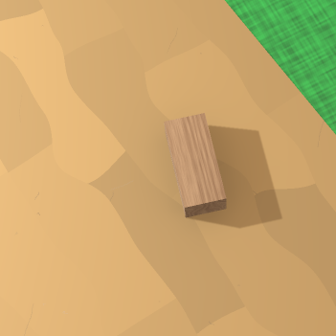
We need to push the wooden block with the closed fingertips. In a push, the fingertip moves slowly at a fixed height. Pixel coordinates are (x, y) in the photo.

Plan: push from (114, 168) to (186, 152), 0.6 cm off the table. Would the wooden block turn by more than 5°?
Yes.
